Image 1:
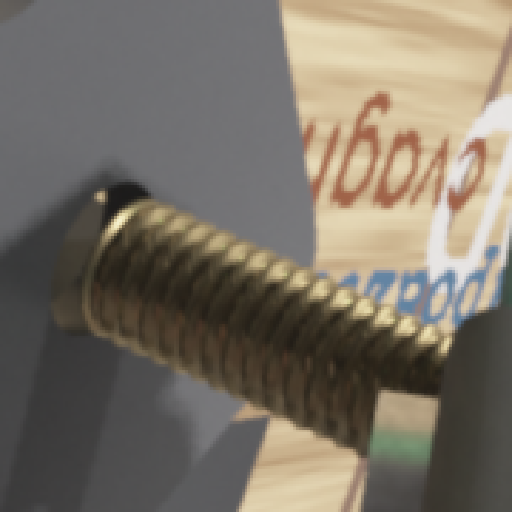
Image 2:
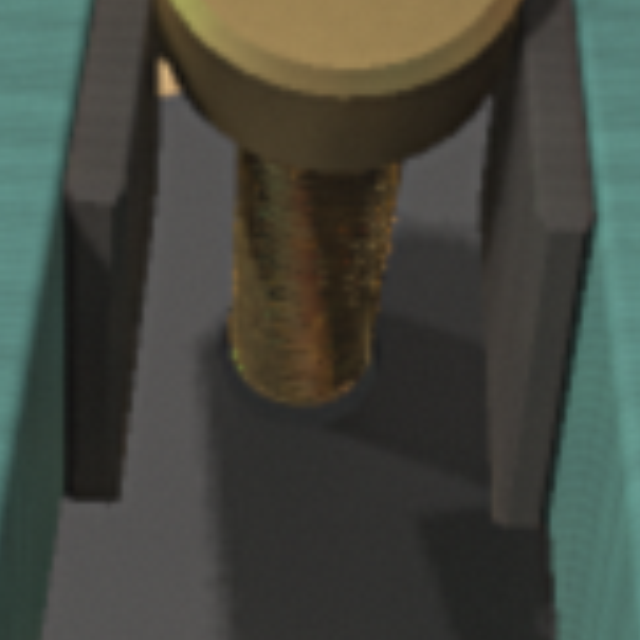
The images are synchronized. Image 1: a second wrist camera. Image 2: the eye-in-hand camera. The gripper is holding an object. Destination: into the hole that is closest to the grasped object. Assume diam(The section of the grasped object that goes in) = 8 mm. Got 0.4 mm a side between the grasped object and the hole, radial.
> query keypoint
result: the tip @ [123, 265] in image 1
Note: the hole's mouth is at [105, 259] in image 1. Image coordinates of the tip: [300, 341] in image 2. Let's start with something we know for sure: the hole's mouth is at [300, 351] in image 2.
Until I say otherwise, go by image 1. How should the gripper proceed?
It's lined up and straight, so push it straight in.
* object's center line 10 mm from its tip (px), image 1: [279, 336]
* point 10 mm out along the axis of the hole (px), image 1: [260, 330]
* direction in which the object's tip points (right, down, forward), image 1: [-0.88, -0.40, 0.26]
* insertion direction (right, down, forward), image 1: [-0.88, -0.40, 0.27]
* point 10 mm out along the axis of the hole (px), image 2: [307, 280]
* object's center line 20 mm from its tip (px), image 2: [317, 183]
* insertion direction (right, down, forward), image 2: [-0.06, 0.48, 0.88]
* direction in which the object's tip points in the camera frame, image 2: [-0.06, 0.49, 0.87]
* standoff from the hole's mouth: 1.0 mm
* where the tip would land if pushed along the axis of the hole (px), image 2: [300, 348]
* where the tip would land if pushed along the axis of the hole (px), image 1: [107, 257]
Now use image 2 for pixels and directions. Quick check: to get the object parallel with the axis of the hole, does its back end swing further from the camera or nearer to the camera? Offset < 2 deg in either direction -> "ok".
ok
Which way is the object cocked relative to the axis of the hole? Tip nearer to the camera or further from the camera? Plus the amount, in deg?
0 deg
